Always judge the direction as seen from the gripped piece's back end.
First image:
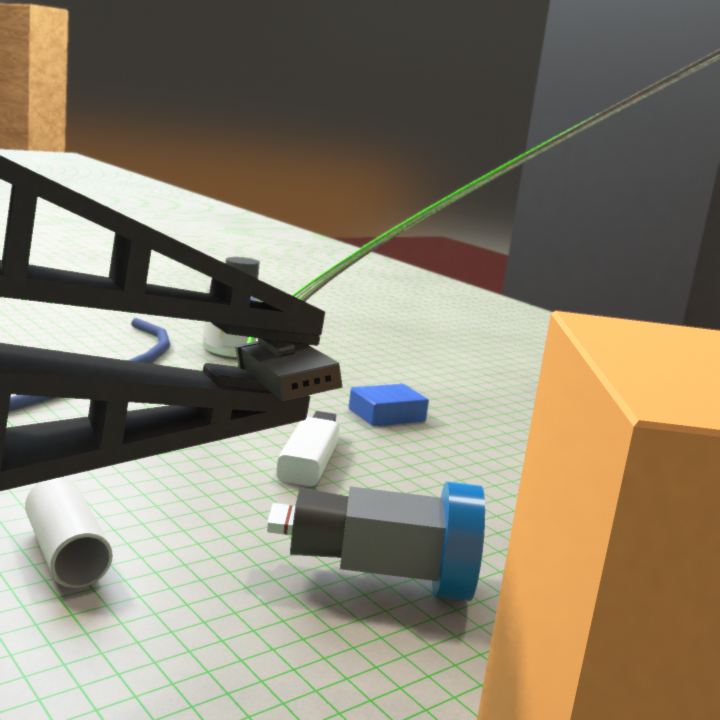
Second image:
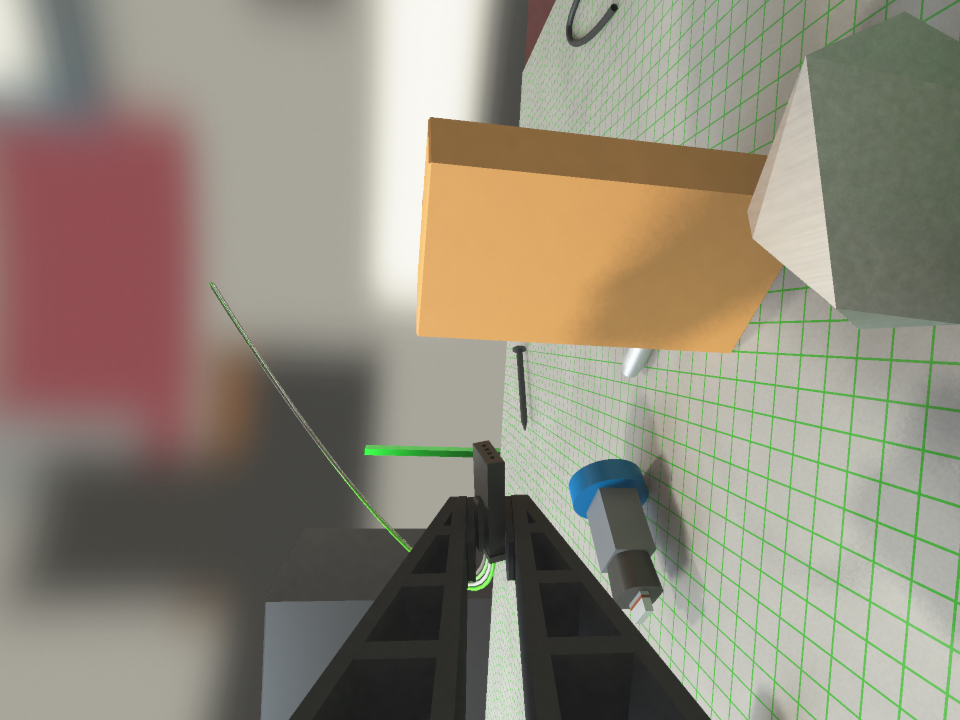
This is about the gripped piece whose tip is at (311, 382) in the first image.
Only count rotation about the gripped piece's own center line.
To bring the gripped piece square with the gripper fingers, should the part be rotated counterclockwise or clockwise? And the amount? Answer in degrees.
Counterclockwise, 19.1°

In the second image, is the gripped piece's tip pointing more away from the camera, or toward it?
Toward
